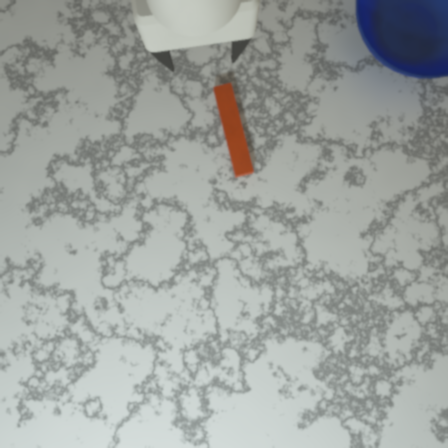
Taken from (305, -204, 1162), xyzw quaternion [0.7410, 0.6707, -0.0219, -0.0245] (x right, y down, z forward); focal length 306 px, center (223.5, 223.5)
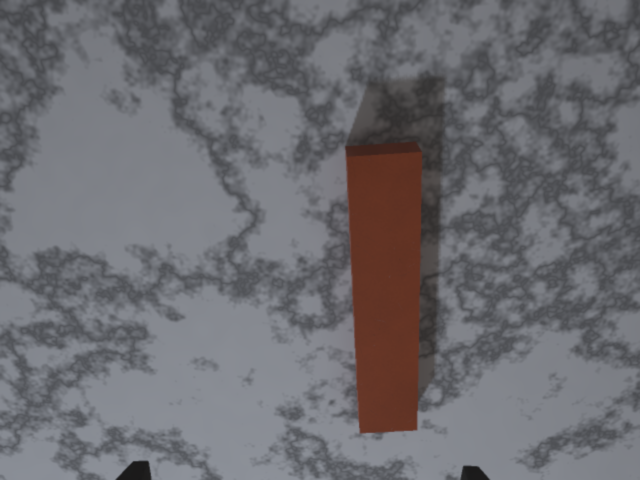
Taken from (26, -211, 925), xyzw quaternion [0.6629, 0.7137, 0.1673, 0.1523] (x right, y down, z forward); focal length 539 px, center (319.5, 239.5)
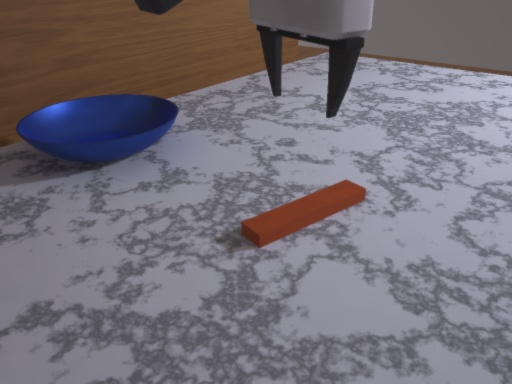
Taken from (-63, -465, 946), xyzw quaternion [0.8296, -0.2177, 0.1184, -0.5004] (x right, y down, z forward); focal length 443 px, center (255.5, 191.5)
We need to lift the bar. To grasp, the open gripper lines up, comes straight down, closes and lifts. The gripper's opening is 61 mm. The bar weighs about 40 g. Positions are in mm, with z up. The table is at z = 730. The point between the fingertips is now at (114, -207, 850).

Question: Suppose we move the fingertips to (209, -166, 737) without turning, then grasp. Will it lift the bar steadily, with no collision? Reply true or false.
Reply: true

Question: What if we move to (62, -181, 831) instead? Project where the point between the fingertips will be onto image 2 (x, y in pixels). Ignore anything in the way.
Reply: (465, 199)

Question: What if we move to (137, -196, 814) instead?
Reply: (341, 425)

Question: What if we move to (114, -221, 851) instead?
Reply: (230, 475)

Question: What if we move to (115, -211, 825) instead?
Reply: (289, 387)
